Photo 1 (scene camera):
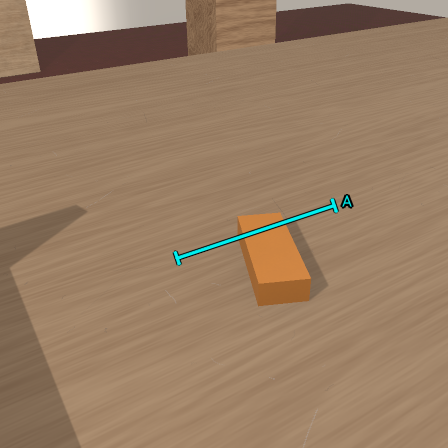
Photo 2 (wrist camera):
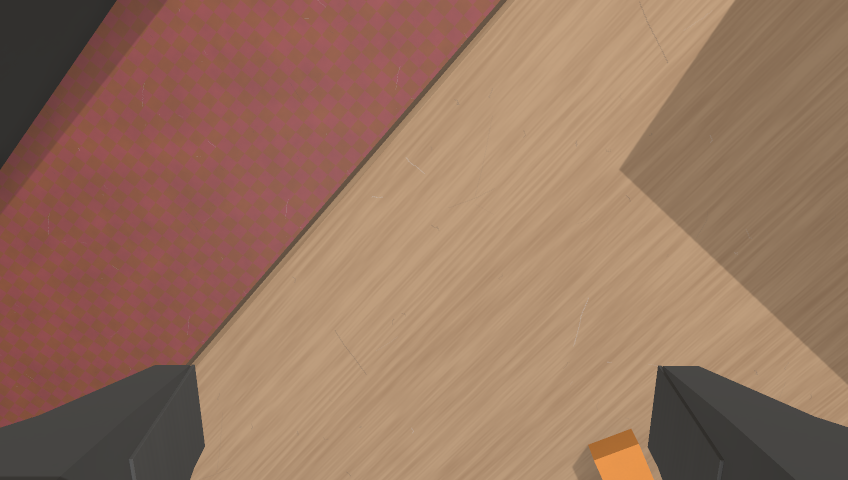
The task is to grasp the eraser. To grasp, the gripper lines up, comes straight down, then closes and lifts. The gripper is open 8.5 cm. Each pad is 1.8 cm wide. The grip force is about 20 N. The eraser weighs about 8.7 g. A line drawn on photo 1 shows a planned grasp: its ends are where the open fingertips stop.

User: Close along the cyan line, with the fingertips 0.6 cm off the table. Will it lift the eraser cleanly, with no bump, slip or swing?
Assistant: Yes

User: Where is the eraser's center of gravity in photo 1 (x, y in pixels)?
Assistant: (270, 254)
